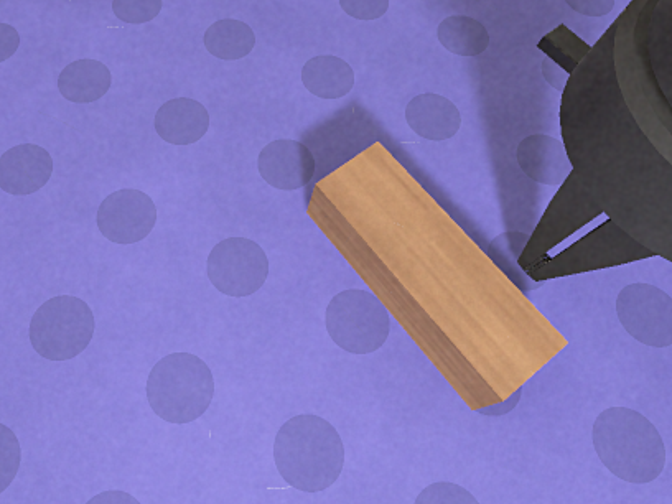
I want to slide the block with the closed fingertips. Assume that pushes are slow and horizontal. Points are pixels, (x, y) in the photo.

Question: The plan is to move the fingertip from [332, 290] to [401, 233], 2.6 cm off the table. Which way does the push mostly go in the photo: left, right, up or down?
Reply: right

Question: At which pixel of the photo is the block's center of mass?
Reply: [423, 270]

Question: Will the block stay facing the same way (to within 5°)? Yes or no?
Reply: No
